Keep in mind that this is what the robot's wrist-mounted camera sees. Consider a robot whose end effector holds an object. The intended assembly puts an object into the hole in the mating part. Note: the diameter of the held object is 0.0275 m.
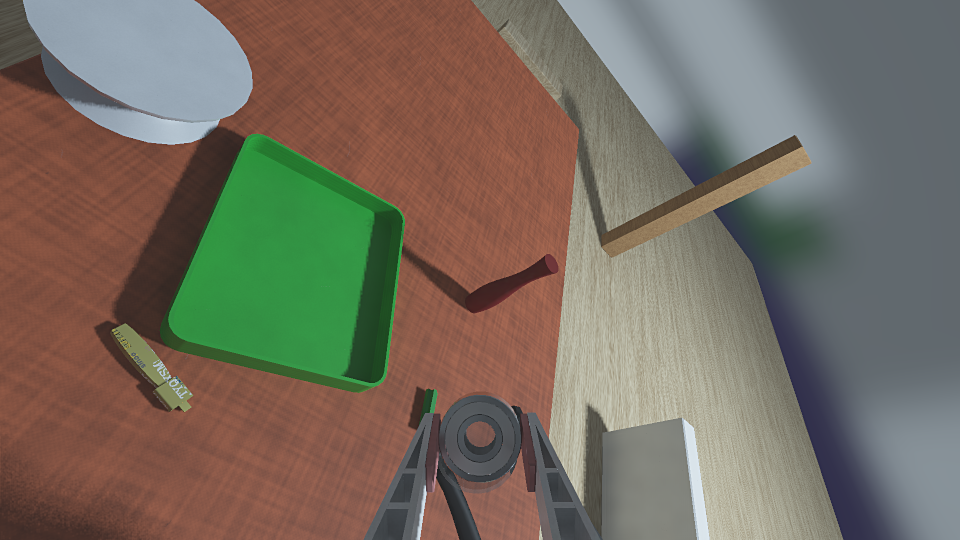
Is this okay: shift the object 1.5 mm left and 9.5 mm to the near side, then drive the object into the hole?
Not yet. That move goes the wrong way. Swing the object's back end 2° right and 6° to the far side, pivoting on its leading end. Move the object 1.5 mm left and 9.5 mm to the far side. Then guide it straight in.
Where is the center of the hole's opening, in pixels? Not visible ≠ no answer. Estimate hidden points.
(476,450)
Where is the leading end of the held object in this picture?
(480,431)
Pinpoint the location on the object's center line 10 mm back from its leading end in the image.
(480,437)
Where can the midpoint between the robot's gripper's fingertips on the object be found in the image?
(480,425)
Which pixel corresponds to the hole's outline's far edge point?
(477,489)
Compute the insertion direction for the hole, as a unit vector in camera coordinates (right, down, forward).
[0.00, 0.08, 1.00]
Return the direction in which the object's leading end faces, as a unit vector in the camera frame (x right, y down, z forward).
[0.03, 0.18, 0.98]
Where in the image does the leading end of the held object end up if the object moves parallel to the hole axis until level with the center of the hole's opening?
(480,424)
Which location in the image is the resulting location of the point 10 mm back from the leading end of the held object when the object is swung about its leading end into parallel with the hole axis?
(481,440)
